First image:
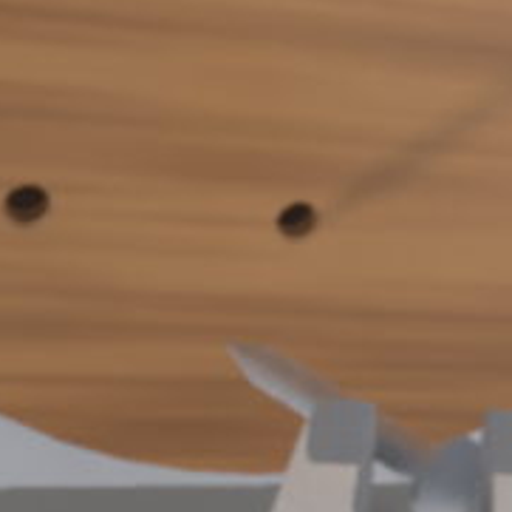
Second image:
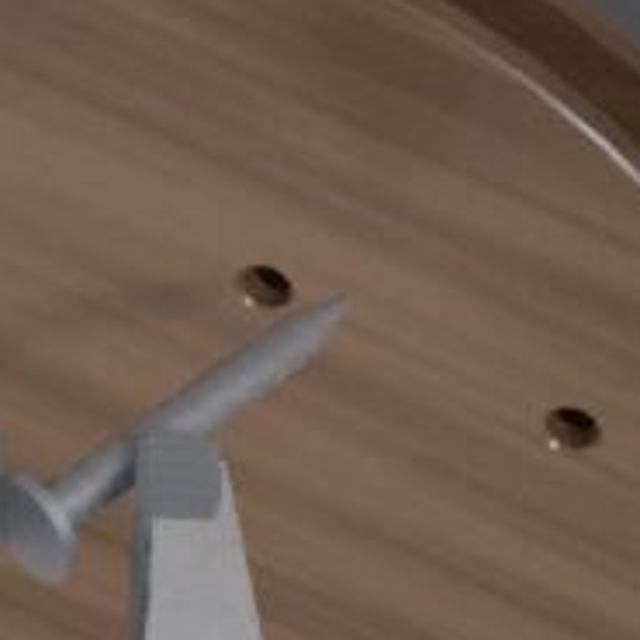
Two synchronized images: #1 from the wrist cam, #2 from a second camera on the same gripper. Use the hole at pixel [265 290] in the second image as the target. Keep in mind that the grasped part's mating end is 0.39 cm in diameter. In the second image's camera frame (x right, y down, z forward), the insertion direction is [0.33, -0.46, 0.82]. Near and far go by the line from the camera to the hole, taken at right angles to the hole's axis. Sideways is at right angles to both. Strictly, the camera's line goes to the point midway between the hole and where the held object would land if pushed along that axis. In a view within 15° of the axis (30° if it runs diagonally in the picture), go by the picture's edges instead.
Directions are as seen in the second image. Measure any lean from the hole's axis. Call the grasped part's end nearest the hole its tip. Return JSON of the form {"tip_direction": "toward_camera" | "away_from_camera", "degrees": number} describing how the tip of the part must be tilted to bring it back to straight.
{"tip_direction": "away_from_camera", "degrees": 12}

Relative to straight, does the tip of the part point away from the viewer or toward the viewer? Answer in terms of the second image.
toward

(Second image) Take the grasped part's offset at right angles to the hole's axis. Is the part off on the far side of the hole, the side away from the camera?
No

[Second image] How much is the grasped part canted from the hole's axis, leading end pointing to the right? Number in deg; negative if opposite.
22

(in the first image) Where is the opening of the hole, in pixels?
[298, 222]

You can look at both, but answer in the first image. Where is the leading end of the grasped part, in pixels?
[228, 344]

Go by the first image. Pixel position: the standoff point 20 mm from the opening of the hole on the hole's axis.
[346, 322]

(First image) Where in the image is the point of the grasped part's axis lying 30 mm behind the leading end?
[423, 464]

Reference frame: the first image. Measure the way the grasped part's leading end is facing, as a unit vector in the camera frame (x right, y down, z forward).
[-0.72, -0.25, 0.64]

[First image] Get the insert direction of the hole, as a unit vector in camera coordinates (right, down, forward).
[-0.37, -0.40, 0.84]

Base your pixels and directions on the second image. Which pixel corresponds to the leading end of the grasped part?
[351, 297]

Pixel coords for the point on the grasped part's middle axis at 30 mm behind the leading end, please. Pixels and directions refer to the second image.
[69, 500]

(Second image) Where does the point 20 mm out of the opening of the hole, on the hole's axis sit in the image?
[182, 440]

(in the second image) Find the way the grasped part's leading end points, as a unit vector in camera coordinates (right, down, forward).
[0.69, -0.39, 0.61]

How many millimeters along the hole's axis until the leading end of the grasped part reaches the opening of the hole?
8.1 mm

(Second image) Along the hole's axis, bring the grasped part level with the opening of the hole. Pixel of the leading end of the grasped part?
[379, 240]

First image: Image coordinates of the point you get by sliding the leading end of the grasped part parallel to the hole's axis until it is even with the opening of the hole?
[212, 302]
